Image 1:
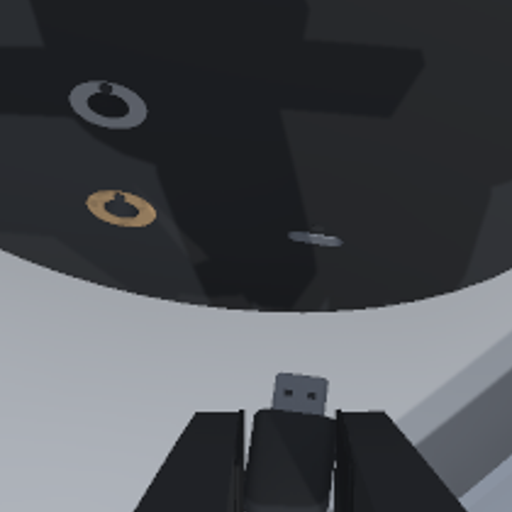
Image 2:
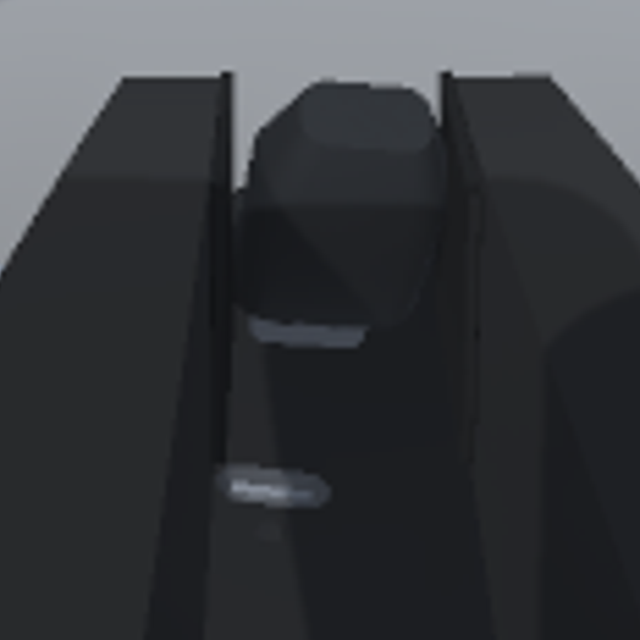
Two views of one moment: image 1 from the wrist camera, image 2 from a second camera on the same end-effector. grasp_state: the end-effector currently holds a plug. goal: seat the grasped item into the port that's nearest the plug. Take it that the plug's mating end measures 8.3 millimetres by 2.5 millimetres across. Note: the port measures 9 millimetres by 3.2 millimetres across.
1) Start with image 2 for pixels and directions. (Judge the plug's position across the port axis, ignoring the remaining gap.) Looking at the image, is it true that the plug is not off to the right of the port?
Yes
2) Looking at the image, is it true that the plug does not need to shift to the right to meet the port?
No
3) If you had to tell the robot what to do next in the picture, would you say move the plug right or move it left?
I'd say move it right.
